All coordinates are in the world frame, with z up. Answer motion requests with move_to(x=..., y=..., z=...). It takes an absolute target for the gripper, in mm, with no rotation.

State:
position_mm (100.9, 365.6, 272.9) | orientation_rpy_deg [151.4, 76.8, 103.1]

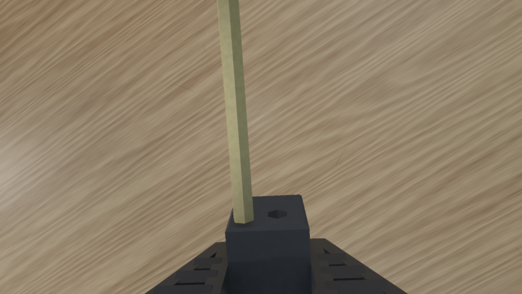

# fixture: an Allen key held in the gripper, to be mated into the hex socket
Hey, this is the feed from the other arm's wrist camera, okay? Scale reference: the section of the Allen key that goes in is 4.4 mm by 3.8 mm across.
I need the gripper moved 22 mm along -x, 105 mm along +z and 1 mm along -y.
move_to(x=78.9, y=364.6, z=377.9)
